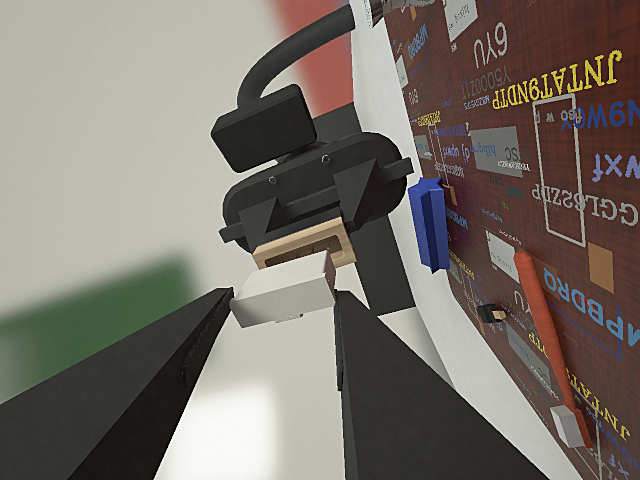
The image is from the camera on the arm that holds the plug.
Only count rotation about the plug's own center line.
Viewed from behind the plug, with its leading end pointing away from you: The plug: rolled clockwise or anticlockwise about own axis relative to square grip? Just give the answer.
Anticlockwise

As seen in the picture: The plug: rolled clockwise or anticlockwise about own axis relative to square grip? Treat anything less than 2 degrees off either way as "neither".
Anticlockwise

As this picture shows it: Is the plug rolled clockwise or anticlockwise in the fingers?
Anticlockwise

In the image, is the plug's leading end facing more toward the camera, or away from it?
Away

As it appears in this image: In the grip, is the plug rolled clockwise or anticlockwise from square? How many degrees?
21 degrees anticlockwise
